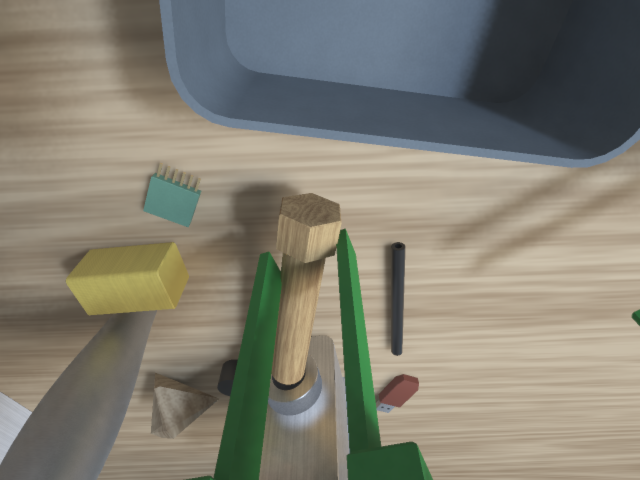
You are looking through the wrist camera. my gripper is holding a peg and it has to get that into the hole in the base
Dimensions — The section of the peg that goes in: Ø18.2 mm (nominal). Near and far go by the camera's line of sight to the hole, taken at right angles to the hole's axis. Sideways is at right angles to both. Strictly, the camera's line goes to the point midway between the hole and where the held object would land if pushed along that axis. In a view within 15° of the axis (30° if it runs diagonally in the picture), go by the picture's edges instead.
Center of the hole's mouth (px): (288, 374)
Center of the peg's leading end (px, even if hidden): (287, 371)
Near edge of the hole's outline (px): (294, 388)
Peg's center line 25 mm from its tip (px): (291, 341)
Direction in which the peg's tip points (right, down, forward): [-0.14, 0.82, 0.56]
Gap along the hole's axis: 2.4 mm
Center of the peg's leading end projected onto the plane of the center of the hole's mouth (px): (288, 373)
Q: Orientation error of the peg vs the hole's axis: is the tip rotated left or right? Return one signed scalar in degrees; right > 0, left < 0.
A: -17
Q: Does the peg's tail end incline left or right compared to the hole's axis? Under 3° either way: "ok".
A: Right
